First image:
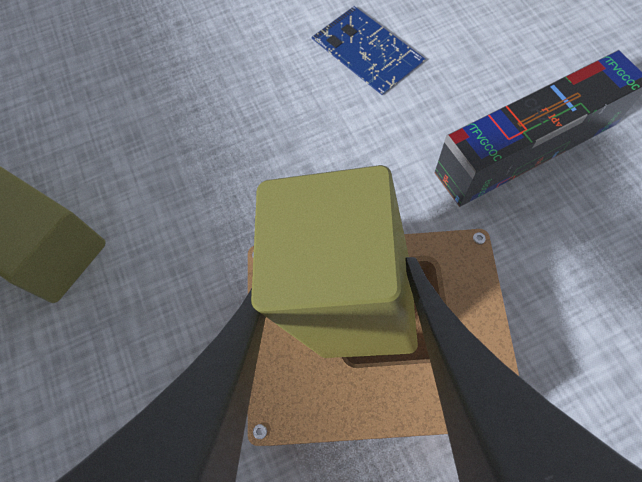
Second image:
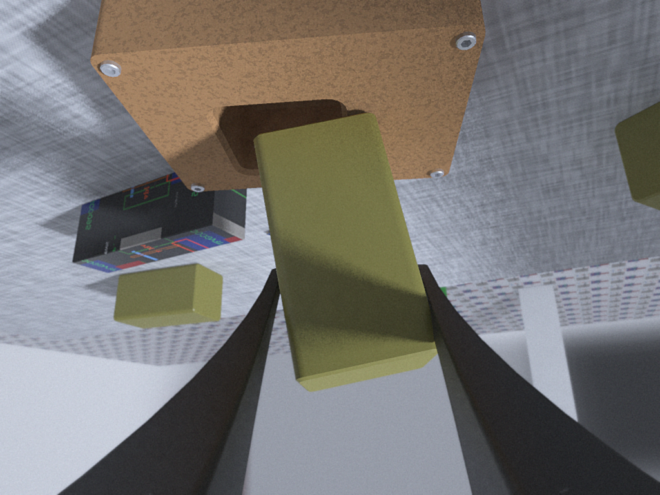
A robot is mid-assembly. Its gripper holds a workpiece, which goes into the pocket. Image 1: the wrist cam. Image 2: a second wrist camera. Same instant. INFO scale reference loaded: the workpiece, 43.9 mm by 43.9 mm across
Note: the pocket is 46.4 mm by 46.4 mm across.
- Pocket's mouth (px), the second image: x=285, y=142
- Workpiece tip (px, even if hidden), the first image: x=364, y=306
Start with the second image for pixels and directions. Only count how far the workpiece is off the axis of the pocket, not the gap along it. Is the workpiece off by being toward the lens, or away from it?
Toward the lens, 1 mm.
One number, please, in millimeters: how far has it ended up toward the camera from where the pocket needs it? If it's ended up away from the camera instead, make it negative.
+1 mm
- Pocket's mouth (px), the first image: x=392, y=309
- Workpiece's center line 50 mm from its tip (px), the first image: x=344, y=271
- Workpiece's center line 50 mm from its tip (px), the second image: x=345, y=275
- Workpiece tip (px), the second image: x=318, y=153
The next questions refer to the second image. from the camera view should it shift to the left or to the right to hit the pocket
to the left
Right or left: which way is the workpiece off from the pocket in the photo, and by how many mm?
Right, 13 mm
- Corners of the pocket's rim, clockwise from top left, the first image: x=338, y=265, x=434, y=258, x=450, y=356, x=346, y=364
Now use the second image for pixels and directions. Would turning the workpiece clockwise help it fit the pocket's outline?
No.
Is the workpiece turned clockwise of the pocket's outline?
Yes.
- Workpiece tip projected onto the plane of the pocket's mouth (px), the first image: x=364, y=310
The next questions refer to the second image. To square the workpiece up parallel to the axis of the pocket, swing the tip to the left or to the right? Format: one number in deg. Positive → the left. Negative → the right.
-11
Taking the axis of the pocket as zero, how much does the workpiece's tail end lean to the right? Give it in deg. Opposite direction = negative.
11
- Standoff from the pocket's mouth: 6 mm
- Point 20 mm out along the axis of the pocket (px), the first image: x=396, y=297
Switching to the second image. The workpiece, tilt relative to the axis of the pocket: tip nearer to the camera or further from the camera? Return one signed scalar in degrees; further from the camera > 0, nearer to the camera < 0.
1
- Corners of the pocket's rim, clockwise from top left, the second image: x=208, y=110, x=340, y=101, x=348, y=167, x=241, y=174
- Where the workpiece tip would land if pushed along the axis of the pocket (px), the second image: x=317, y=140
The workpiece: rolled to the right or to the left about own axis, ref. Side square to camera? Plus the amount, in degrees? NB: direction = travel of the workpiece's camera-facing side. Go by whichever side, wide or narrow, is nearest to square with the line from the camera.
Right, 3 degrees
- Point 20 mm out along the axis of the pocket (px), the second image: x=284, y=187
